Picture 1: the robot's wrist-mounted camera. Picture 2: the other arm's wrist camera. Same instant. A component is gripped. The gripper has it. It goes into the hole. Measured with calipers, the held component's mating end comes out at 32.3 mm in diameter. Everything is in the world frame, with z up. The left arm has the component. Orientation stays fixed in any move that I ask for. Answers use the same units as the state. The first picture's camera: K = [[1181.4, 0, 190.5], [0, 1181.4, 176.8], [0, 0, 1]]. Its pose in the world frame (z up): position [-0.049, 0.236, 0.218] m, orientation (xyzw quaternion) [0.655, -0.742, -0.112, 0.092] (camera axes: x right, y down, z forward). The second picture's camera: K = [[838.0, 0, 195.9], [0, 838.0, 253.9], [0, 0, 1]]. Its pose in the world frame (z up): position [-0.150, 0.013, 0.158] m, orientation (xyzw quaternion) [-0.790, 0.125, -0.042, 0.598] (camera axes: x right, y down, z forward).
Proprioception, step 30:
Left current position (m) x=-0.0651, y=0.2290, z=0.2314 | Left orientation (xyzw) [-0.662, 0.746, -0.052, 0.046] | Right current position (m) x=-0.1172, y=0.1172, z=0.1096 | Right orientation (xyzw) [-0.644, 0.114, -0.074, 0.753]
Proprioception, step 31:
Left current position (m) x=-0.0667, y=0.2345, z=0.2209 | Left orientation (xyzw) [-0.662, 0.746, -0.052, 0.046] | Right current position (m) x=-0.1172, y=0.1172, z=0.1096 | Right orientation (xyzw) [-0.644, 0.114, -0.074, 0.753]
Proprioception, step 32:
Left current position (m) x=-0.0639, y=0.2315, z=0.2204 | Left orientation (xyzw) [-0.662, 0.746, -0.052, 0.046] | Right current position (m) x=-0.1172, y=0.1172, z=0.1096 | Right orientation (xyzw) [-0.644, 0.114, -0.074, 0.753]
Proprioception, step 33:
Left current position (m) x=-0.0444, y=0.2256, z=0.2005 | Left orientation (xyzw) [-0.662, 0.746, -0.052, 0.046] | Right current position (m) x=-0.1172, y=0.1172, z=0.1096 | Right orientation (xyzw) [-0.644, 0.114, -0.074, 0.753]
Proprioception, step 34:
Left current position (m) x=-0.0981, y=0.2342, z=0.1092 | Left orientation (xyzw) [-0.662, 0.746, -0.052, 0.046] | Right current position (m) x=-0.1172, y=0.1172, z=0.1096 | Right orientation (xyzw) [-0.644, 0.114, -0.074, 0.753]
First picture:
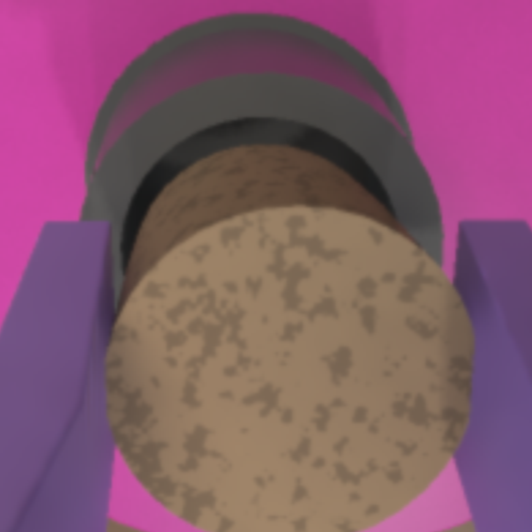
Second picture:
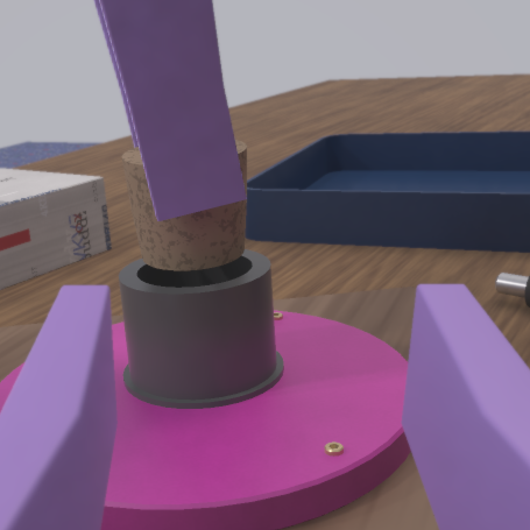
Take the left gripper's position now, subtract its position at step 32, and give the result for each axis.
x=-0.0342, y=0.0027, z=-0.1112
